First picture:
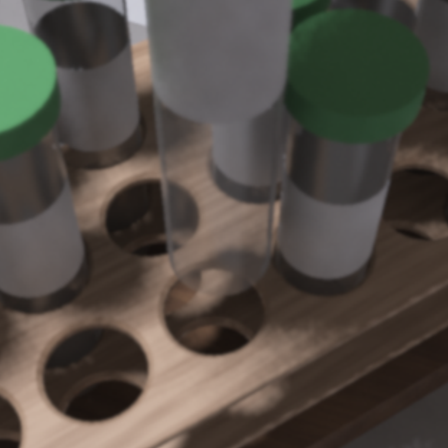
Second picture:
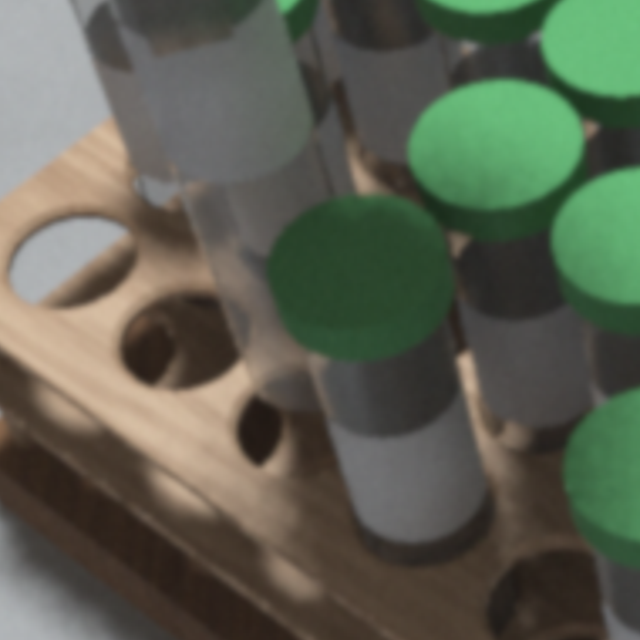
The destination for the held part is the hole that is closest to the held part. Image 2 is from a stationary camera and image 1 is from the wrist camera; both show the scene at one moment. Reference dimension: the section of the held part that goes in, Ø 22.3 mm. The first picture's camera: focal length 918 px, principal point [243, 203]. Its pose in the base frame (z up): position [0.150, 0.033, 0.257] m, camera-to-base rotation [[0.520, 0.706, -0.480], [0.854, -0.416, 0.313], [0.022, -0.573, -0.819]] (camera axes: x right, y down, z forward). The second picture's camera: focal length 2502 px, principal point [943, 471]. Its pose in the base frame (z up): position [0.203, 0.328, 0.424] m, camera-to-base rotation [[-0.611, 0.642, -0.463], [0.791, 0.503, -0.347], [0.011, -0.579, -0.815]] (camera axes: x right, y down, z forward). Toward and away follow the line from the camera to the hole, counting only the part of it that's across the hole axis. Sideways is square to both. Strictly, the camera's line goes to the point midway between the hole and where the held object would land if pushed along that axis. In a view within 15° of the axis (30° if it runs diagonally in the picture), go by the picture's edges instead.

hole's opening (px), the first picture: [214, 307]
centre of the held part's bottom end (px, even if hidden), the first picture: [219, 253]
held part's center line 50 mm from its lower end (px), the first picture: [218, 103]
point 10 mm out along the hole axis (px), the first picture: [213, 285]
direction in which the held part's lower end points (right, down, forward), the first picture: [-0.02, 0.56, 0.83]
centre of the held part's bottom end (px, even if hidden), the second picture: [315, 363]
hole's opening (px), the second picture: [301, 419]
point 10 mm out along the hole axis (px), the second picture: [290, 384]
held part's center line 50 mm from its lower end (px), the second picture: [249, 163]
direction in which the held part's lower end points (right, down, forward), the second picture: [0.00, 0.58, 0.82]
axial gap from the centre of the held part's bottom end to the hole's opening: 15 mm
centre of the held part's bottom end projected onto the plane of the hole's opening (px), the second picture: [332, 415]
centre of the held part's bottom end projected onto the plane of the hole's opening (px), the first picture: [219, 287]
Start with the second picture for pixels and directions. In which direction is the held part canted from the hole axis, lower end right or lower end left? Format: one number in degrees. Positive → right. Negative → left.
0.6
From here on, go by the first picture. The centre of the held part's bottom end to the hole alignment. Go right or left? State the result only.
left
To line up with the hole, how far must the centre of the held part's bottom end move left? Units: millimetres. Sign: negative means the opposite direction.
1
